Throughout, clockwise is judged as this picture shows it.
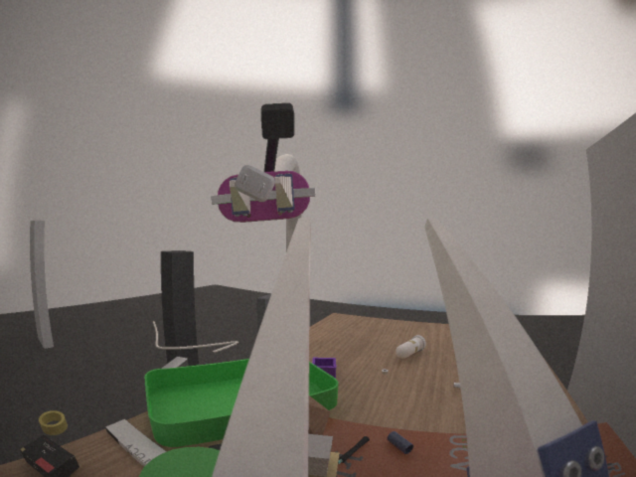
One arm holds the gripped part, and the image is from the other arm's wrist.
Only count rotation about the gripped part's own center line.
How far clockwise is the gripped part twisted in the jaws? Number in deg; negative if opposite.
31
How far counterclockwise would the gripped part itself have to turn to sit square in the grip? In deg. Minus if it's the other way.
31
